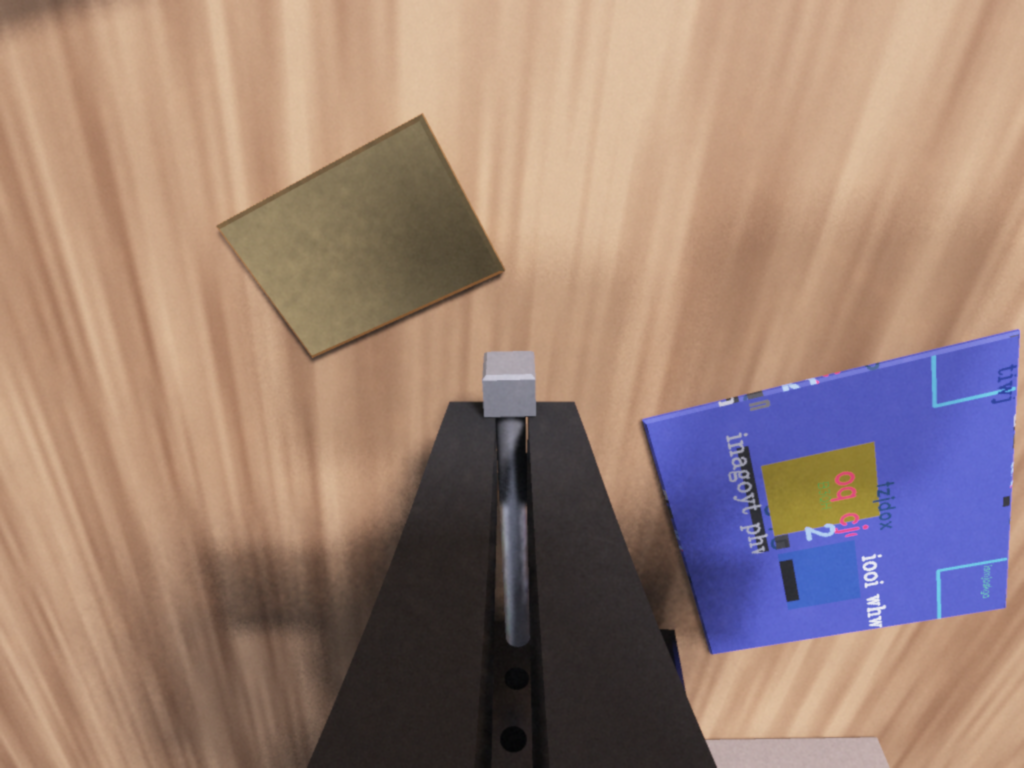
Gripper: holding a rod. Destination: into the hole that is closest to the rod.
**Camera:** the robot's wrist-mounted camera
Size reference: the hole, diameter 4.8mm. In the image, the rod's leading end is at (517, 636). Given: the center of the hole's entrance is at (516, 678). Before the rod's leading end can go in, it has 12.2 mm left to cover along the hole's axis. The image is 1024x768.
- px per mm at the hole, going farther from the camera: 4.8

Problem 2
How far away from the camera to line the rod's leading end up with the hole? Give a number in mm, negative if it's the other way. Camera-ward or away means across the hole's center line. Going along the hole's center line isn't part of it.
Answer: -0.1
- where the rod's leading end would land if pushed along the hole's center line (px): (517, 677)
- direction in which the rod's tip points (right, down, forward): [0.03, 0.83, 0.55]
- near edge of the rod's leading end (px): (517, 646)
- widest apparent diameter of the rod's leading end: 24 px
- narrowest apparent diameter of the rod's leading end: 21 px
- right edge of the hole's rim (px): (529, 678)

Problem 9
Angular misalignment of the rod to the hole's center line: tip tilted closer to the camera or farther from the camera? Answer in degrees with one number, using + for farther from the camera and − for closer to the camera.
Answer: 1.7

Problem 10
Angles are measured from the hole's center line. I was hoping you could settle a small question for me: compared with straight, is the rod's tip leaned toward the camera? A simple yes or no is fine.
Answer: No
